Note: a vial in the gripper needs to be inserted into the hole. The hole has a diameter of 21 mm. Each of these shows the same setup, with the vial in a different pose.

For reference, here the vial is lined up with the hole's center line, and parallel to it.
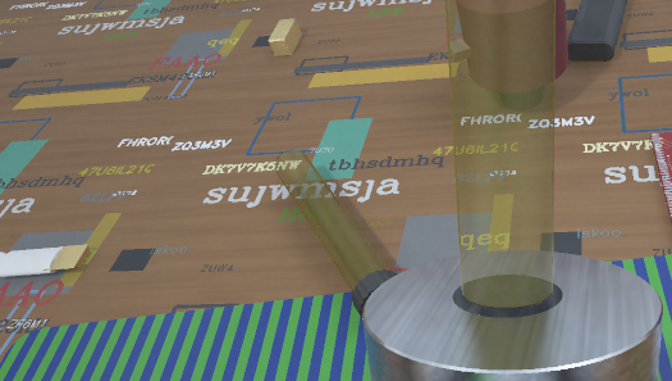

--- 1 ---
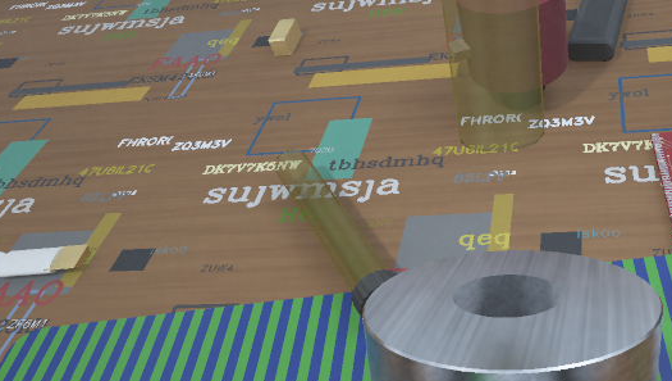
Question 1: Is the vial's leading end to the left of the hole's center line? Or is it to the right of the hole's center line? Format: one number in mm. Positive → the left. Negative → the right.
+0.3
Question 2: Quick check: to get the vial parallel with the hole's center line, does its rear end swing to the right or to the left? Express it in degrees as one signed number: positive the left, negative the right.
-4
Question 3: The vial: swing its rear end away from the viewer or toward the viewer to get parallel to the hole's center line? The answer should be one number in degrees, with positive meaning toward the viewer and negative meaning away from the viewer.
-8
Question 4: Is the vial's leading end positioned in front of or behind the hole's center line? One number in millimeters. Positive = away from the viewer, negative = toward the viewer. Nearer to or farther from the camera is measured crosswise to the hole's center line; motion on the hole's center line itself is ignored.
+19.7
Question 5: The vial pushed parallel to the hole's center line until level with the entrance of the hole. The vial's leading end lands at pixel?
(505, 259)
